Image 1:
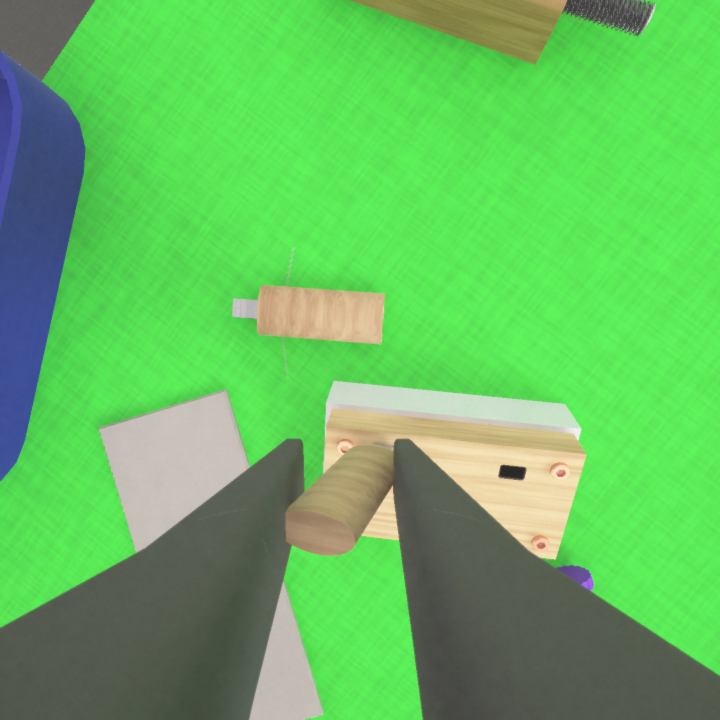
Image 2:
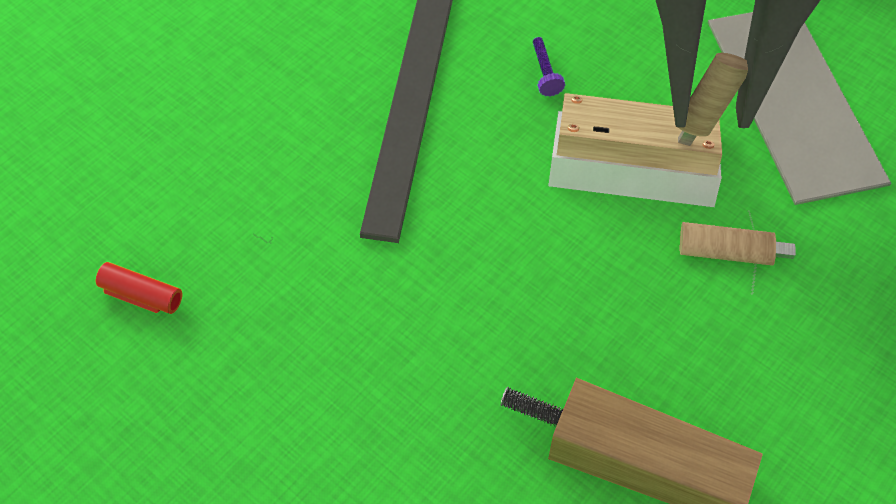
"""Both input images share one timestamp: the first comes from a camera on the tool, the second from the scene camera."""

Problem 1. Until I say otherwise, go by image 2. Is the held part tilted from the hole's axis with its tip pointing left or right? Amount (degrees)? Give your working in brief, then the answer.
Tip at [684, 142]
30 mm back along its center line: [716, 90]
If it were straight, that would be at [698, 77]
The difference has a component of 19.7 px right
At about 2.6 px/mm, that's 19.7 / 2.6 = 7.6 mm
Its tail end leans asin(7.6 / 30) = 15° that way, so its tip points left
Answer: 15° left
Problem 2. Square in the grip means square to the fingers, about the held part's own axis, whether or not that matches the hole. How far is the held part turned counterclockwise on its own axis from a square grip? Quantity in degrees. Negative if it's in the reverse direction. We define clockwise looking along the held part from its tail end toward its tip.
-3
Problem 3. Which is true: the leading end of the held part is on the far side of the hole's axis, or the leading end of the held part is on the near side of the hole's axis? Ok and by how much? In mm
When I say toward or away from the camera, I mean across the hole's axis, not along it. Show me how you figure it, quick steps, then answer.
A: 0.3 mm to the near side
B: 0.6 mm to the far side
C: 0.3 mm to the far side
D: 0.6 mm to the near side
Image 2: tip at [684, 142], hole at [601, 129]
Image 1: tip at [383, 449], hole at [512, 472]
Let g be the gap along the axis, d the offset away from image 2's camera, and s the offset to the right in image 2
s ≈ 34.3 mm
In image 2 it looks -0.2 mm out along the axis: 0.86 g + 0.51 d - 0.02 s = -0.2
In image 1 it looks -29.2 mm across the axis (right is positive): -0.51 d - 0.86 s = -29.2
Solving: g = 0.9 mm, d = -0.6 mm
Answer: D
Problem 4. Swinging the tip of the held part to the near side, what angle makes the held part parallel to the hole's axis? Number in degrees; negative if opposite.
+11
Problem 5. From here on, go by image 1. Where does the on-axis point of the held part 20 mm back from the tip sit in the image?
[359, 477]
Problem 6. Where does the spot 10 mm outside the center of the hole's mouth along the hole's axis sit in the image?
[520, 496]
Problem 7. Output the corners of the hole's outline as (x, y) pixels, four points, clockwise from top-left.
[501, 465], [525, 468], [523, 479], [498, 477]
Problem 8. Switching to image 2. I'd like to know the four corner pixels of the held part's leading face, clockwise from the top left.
[677, 137], [690, 141], [690, 146], [677, 142]
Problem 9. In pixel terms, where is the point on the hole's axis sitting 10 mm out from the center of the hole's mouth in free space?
[604, 108]
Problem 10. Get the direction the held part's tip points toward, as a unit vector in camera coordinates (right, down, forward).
[-0.25, 0.60, 0.76]
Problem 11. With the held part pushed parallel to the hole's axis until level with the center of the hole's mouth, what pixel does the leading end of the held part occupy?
[683, 144]
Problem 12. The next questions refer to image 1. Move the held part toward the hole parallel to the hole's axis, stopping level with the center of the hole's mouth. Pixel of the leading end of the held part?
[383, 446]
